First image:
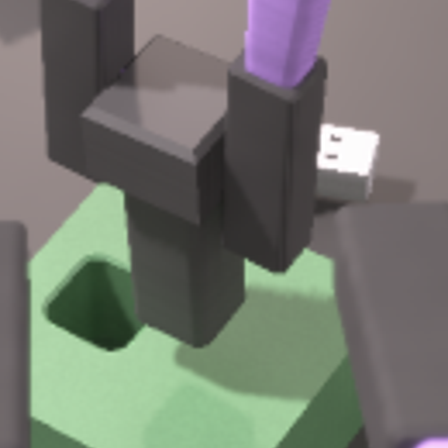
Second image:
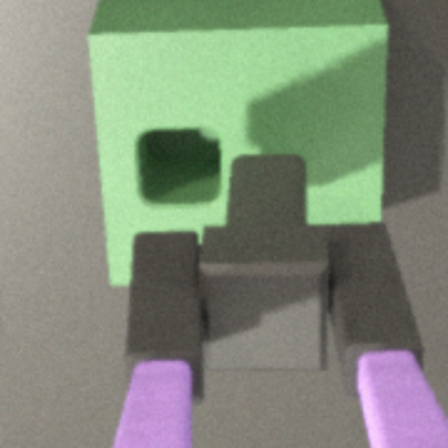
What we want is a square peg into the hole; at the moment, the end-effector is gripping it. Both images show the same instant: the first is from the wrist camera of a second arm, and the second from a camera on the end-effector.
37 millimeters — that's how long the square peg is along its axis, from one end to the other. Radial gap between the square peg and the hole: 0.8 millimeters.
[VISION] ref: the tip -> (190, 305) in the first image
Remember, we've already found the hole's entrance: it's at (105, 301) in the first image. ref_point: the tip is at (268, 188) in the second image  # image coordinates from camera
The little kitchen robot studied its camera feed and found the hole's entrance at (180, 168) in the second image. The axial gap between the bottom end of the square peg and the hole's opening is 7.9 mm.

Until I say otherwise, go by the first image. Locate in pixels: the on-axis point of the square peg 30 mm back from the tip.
(178, 134)
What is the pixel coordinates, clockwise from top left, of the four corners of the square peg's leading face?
(177, 260), (251, 293), (203, 352), (129, 317)
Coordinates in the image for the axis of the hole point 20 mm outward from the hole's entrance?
(98, 198)
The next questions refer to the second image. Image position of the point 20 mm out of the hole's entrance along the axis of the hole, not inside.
(175, 230)
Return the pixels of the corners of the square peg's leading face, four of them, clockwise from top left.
(230, 154), (306, 153), (306, 221), (232, 222)
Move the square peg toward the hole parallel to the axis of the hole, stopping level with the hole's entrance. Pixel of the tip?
(267, 165)
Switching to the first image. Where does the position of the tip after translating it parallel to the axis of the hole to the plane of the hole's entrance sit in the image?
(191, 344)
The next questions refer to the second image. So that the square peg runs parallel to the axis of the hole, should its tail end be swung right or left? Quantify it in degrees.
right, 2°
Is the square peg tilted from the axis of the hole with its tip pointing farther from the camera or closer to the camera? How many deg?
0°
